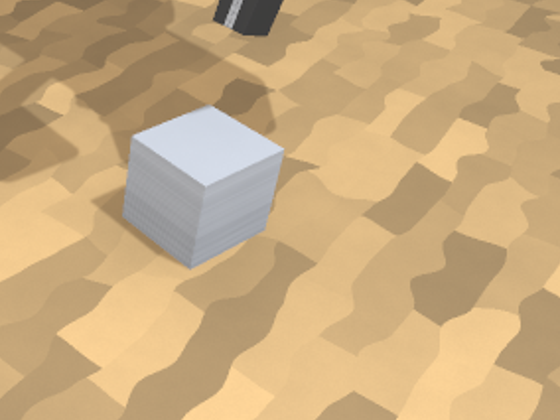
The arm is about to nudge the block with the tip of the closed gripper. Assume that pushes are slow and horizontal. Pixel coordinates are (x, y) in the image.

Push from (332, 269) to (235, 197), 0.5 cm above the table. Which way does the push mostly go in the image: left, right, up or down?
left

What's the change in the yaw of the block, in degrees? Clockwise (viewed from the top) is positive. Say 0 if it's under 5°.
-39
